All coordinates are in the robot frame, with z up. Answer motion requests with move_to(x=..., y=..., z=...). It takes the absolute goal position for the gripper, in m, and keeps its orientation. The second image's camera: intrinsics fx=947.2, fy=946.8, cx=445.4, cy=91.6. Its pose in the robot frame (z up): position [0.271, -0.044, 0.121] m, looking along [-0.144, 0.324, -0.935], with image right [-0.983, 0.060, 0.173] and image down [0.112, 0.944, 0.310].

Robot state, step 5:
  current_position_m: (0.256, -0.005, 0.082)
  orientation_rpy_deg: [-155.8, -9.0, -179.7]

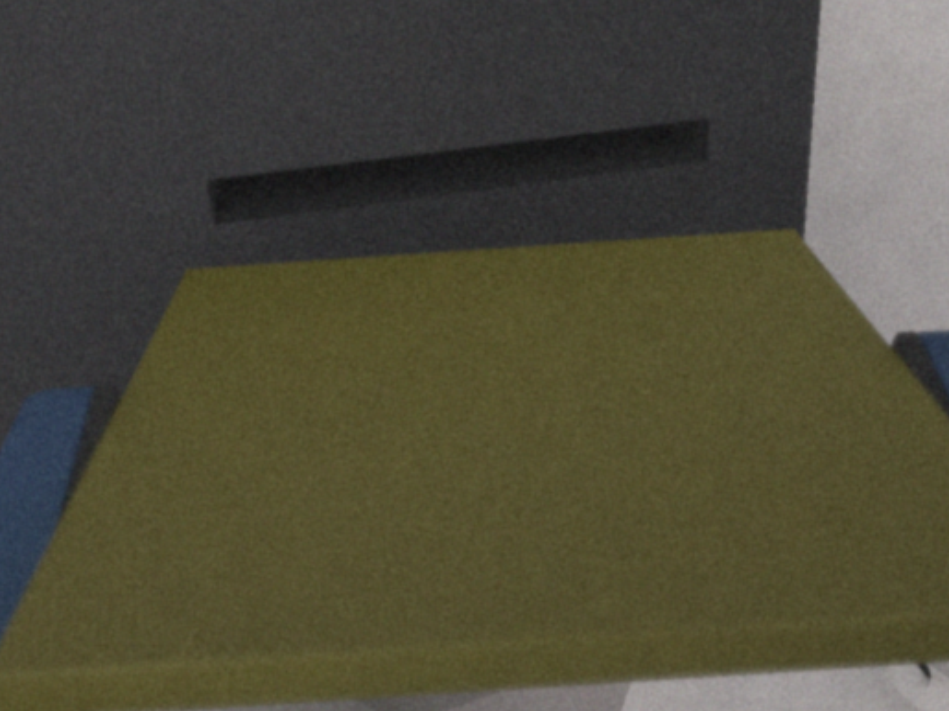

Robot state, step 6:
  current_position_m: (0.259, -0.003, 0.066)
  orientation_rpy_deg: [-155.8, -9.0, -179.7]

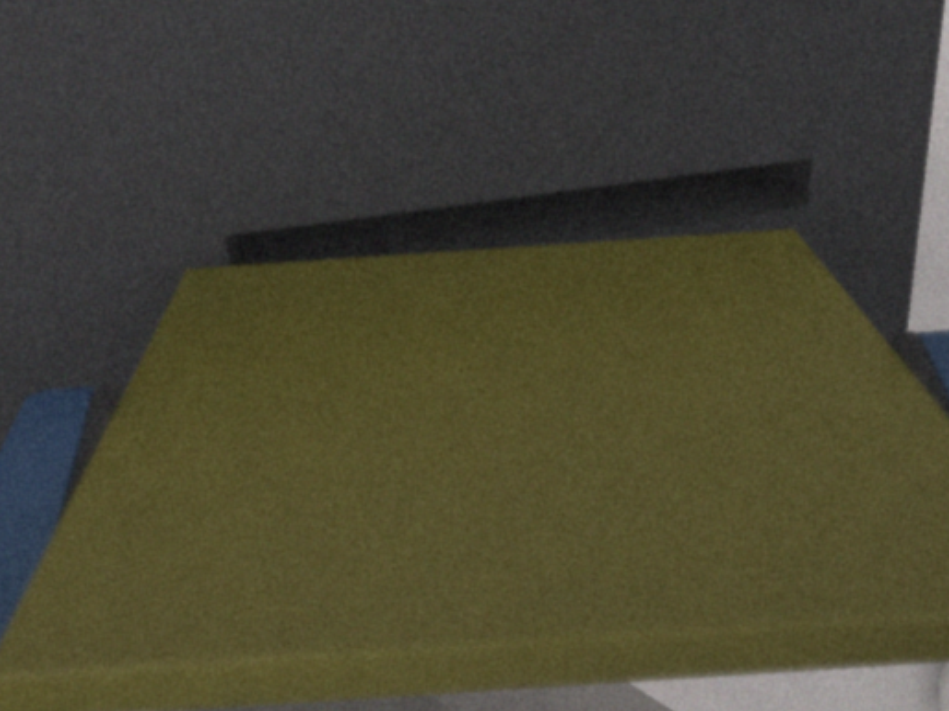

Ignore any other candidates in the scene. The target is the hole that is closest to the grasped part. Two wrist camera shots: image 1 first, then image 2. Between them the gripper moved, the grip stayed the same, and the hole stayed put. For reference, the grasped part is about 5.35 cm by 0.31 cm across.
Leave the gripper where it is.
move_to(x=0.259, y=-0.003, z=0.066)
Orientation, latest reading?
[-155.8, -9.0, -179.7]
